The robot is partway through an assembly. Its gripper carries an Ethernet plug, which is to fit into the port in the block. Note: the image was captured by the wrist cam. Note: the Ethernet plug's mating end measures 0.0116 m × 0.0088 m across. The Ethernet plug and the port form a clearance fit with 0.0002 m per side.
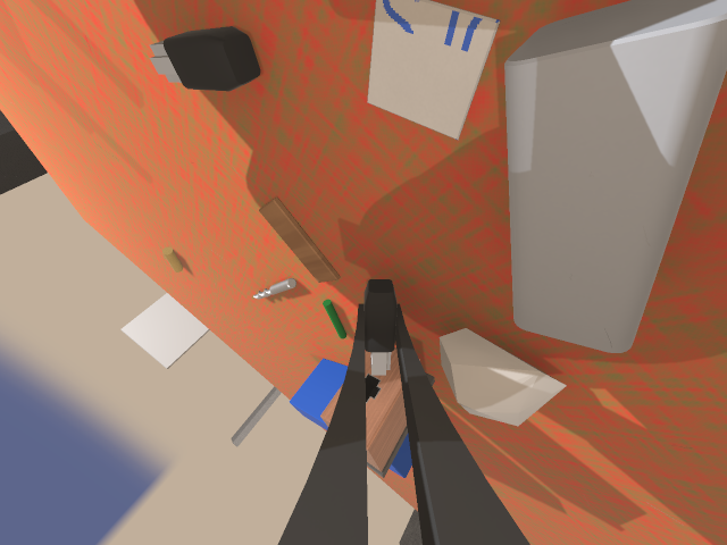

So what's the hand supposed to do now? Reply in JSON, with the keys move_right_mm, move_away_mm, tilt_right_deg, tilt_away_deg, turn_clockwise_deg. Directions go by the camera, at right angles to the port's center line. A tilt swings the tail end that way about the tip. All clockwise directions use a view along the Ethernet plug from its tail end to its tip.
{"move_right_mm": -8.2, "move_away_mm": -5.1, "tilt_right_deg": -16, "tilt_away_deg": -13, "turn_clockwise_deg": 36}
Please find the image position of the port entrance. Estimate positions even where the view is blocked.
(367, 387)
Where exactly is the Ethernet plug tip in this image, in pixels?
(378, 366)
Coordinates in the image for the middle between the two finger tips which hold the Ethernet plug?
(378, 311)
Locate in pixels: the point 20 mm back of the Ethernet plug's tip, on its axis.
(379, 333)
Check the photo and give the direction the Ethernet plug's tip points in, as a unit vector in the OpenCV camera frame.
[0.00, 0.89, 0.46]
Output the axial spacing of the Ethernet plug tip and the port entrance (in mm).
5
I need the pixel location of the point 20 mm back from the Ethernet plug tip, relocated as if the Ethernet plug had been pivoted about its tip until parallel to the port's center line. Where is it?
(370, 343)
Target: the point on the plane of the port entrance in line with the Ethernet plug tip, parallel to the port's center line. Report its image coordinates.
(379, 371)
